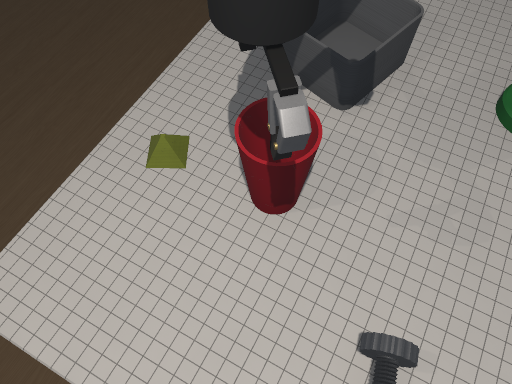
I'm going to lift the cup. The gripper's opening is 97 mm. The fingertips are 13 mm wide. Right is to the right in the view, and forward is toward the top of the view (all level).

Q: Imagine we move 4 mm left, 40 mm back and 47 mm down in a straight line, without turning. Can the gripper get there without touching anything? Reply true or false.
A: true
